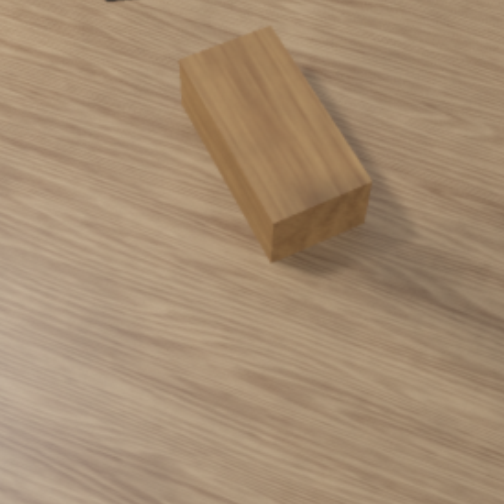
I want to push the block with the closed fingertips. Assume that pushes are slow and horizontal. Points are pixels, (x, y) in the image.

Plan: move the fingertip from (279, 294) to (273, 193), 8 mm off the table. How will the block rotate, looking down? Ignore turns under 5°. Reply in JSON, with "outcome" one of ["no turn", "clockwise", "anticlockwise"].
{"outcome": "no turn"}
